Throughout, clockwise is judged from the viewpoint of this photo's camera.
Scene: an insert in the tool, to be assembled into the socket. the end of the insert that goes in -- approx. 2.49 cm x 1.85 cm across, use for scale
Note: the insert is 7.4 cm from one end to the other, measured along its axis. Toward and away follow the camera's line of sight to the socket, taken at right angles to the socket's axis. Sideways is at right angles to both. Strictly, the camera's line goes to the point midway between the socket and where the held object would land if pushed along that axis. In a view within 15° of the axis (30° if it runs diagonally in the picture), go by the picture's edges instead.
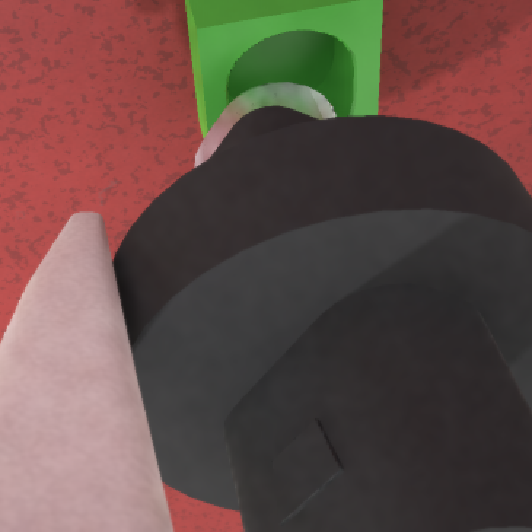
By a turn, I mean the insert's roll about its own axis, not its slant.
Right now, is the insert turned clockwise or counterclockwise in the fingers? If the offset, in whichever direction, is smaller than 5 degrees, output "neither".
Clockwise
